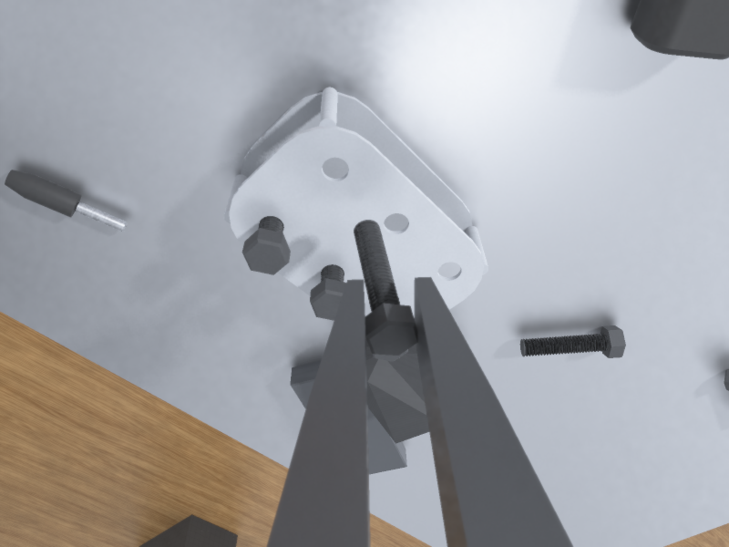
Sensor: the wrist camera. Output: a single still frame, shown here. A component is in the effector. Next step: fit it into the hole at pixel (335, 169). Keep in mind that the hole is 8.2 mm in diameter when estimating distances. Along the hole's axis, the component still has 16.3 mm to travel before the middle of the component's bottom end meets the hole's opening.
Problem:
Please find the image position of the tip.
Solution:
(366, 229)
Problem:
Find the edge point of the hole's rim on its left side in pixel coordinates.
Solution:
(321, 169)
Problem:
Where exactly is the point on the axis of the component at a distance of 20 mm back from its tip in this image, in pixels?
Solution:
(378, 276)
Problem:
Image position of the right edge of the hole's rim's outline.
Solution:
(348, 169)
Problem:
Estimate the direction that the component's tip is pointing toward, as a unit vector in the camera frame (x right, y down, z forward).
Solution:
[-0.15, -0.70, 0.69]
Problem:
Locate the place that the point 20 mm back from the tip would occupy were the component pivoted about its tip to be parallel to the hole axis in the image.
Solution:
(368, 272)
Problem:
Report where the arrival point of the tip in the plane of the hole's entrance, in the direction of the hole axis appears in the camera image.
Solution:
(365, 199)
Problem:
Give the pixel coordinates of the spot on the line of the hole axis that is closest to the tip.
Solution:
(334, 198)
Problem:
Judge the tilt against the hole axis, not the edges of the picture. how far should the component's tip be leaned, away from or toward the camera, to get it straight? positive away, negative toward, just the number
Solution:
+5°
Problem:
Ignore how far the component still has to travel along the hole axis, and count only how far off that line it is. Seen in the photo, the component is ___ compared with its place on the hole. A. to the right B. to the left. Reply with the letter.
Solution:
A
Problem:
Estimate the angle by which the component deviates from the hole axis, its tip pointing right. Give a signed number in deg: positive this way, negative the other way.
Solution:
-8
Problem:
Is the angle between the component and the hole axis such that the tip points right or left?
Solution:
Left
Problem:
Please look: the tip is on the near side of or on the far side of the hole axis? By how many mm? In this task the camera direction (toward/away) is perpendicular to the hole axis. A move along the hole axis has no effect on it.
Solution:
10.6 mm to the far side
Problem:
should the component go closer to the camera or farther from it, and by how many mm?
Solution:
closer to the camera, 10.6 mm
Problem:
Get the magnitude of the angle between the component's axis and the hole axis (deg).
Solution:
10
